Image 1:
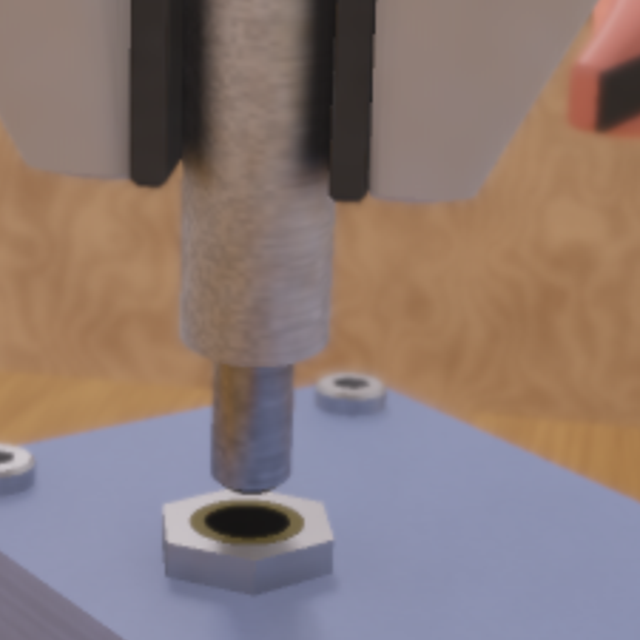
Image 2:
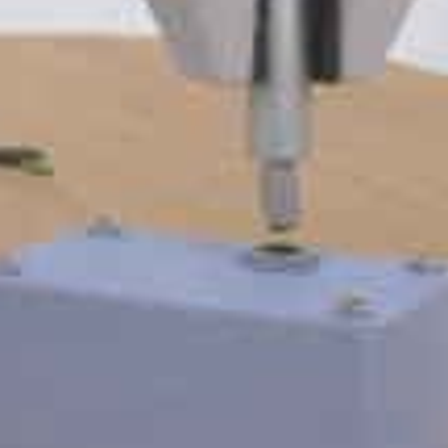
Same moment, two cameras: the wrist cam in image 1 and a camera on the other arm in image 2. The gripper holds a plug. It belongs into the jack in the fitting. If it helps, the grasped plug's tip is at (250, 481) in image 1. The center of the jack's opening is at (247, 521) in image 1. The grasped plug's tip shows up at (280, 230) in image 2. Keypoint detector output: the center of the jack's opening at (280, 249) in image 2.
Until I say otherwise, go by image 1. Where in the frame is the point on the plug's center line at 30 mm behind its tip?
(263, 57)

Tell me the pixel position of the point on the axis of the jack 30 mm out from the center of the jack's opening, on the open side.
(263, 91)

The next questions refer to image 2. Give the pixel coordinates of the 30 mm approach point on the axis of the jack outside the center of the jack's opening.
(288, 55)

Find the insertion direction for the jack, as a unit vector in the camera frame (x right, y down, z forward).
[-0.05, 0.99, 0.10]

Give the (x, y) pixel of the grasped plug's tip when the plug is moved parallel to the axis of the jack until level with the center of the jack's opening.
(279, 249)

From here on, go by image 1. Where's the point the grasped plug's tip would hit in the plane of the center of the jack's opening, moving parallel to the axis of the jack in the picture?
(249, 521)

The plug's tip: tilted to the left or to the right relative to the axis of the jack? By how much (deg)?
0 degrees

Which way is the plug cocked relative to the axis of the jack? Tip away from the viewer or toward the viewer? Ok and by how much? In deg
Away, 7 degrees

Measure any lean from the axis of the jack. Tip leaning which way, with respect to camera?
Away from the camera.

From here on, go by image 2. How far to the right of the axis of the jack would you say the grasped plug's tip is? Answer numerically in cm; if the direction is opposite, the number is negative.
0.0
